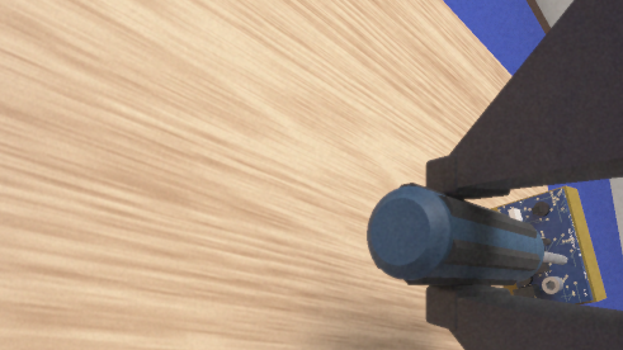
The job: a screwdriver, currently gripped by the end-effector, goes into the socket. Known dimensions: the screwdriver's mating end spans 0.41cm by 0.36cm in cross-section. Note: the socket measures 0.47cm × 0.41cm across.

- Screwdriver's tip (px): (563, 260)
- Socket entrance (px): (550, 285)
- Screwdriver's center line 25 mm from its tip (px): (548, 257)
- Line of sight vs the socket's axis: 17°
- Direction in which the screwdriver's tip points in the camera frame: [0.56, 0.08, 0.82]
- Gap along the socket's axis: 15 mm
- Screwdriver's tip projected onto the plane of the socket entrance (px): (572, 259)
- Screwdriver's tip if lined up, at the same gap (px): (540, 287)

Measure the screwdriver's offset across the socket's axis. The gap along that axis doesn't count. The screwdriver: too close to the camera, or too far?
Too close

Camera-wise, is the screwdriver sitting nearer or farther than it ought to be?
nearer

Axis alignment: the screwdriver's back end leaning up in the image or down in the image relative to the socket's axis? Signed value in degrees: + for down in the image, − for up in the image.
-4

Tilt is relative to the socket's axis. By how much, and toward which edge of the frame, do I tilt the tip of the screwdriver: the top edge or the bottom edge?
4° toward the top edge

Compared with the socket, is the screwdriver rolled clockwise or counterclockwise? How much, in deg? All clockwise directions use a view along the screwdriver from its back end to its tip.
Can't tell exactly from this view: probably between 40° clockwise and 7° clockwise. I'd look again from closer, or from another side.

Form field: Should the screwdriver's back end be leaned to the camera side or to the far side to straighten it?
The back end should be leaned 4° to the far side.
